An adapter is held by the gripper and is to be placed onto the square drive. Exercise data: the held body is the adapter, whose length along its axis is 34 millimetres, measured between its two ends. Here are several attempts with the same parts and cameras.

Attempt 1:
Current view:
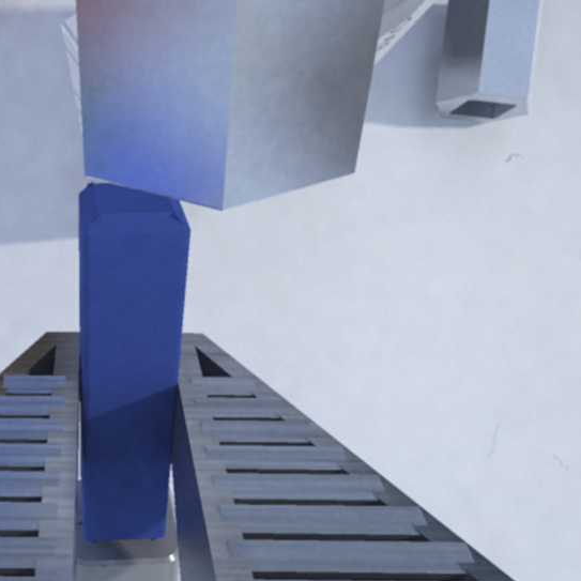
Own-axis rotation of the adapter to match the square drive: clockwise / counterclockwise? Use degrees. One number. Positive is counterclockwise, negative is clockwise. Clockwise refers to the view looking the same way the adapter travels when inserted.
-22
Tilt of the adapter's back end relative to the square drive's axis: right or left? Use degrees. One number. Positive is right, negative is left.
-2
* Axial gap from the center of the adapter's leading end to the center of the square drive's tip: 13.0 mm

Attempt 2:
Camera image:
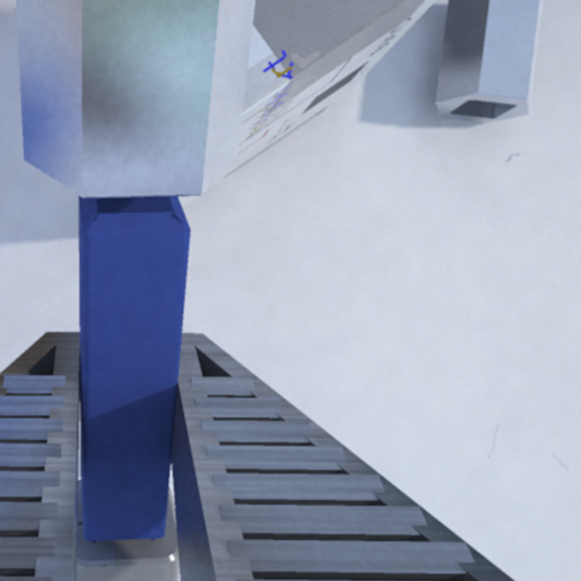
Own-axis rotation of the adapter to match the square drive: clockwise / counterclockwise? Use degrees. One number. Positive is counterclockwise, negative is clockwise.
0
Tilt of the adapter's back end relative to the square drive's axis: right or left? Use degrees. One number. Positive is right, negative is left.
0
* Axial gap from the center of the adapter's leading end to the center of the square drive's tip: 4.1 mm

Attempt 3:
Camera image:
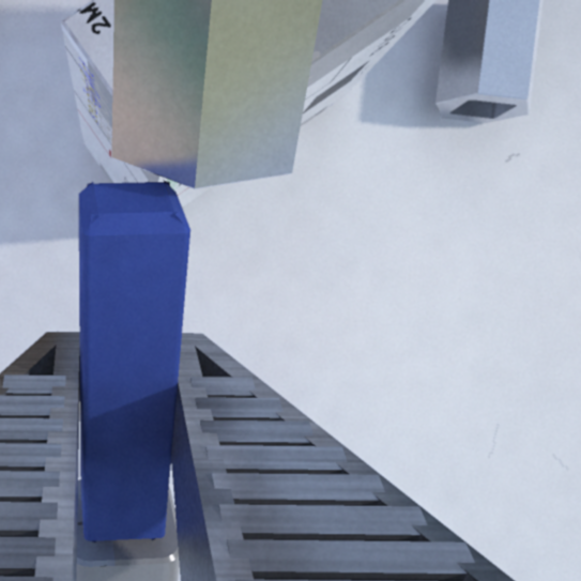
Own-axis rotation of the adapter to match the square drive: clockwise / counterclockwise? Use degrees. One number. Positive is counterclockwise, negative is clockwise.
-14
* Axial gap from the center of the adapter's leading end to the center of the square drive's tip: 2.6 mm

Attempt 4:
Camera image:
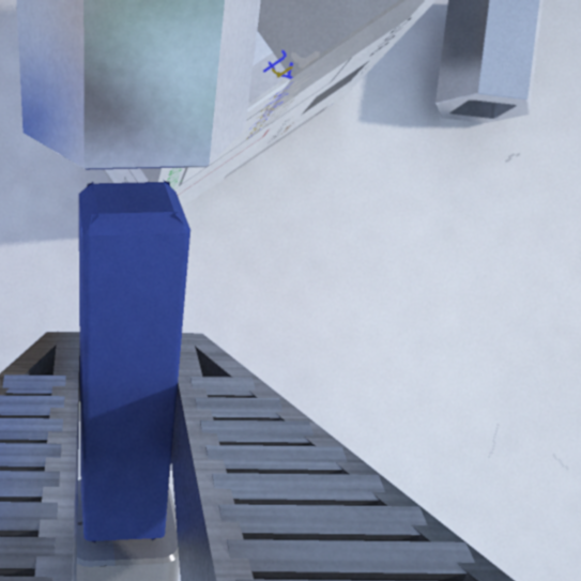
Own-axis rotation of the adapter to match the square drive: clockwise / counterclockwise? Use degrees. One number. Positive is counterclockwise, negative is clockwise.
0
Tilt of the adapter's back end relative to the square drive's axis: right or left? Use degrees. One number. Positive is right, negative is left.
0
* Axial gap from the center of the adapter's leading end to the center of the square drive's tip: 8.0 mm
